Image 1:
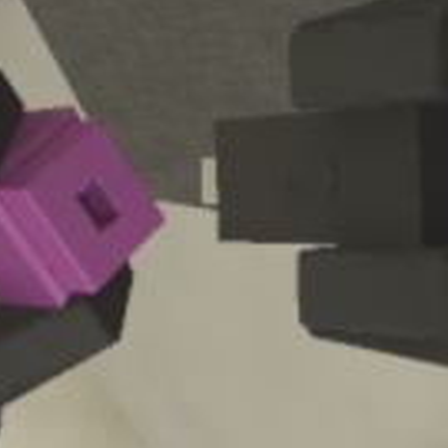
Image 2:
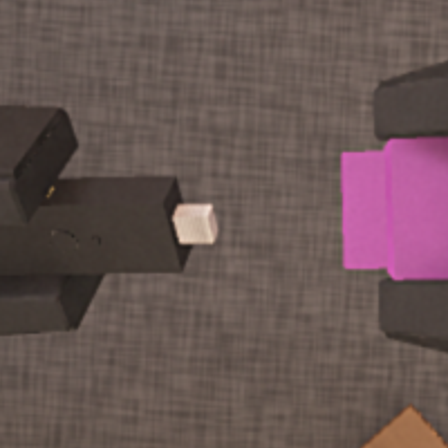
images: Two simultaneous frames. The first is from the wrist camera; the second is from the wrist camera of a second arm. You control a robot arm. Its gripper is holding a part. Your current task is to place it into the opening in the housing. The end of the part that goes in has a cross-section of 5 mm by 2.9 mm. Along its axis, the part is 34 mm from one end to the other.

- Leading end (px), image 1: (212, 180)
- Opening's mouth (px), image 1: (98, 205)
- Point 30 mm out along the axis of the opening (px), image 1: (258, 201)
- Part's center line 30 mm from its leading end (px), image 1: (411, 175)
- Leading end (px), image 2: (212, 223)
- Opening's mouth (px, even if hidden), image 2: (350, 210)
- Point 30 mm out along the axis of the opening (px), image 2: (150, 216)
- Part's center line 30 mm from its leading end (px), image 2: (20, 227)
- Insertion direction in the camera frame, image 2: [1.00, -0.03, -0.08]
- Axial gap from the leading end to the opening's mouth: 21.2 mm
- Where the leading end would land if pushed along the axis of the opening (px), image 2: (352, 220)
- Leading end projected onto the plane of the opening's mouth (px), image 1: (104, 185)
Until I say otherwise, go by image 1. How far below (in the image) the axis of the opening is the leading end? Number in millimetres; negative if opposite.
-2.4
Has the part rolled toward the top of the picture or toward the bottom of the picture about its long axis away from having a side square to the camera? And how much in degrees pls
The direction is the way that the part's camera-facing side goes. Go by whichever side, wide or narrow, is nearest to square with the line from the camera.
0 degrees
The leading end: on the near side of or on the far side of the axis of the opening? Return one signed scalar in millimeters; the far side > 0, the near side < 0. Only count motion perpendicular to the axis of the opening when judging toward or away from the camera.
0.9
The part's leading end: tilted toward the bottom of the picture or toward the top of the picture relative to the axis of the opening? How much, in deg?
Up, 1 degree
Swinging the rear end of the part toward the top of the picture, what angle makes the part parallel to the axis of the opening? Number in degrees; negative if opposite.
1
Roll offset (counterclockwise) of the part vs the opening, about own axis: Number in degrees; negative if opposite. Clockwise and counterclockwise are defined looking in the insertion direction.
-36
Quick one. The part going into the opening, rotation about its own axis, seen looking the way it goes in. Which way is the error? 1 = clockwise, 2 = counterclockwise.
1
